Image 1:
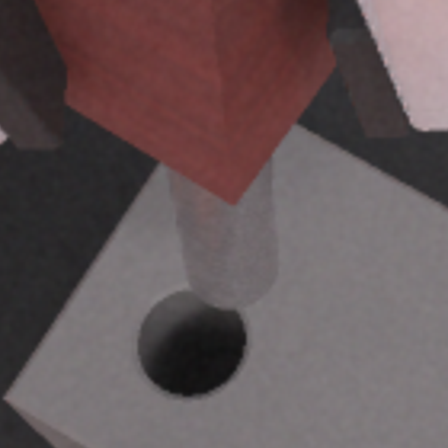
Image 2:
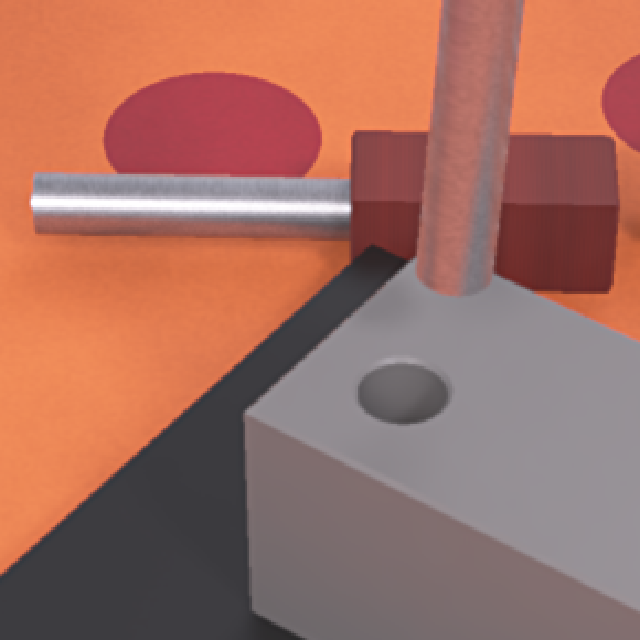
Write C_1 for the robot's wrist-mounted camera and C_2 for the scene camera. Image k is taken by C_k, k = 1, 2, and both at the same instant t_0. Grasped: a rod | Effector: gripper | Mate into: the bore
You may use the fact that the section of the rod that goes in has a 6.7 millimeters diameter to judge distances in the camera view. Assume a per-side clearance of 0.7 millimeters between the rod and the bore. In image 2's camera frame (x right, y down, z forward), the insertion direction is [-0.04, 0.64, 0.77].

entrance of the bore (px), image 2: [402, 390]
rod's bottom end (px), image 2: [454, 273]
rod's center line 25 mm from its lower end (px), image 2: [481, 17]
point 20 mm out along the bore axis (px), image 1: [155, 275]
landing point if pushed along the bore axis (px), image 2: [450, 371]
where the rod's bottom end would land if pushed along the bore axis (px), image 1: [247, 300]
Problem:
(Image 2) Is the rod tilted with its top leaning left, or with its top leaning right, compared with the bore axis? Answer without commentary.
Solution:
right
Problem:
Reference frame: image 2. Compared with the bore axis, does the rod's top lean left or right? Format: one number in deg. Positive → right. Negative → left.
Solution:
3
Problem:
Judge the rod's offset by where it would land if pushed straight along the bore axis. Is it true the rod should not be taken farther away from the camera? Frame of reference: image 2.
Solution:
Yes
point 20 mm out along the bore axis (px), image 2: [406, 210]
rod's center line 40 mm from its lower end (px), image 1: [202, 26]
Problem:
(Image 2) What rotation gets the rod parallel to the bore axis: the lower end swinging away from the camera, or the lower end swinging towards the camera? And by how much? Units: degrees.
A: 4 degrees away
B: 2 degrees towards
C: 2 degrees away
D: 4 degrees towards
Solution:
A
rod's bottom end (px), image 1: [232, 263]
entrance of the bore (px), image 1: [191, 340]
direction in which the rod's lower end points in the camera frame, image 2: [-0.10, 0.69, 0.72]
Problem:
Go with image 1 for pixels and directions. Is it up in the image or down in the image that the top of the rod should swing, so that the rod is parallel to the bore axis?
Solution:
down
